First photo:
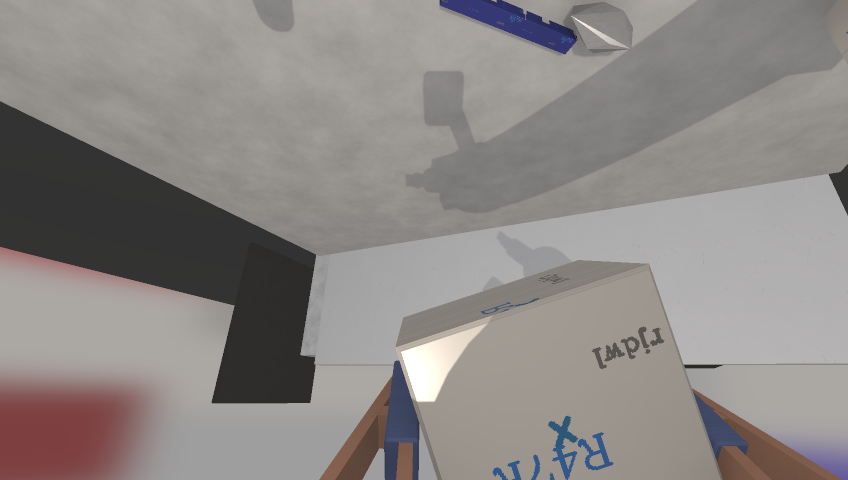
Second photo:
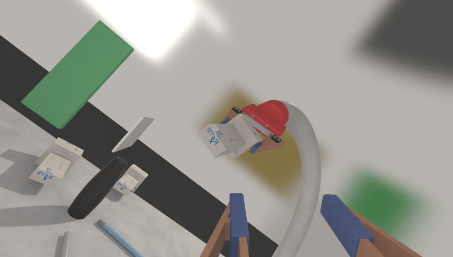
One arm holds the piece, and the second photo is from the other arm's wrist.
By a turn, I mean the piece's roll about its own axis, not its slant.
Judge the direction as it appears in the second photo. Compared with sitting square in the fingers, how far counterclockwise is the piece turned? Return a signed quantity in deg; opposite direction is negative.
-19
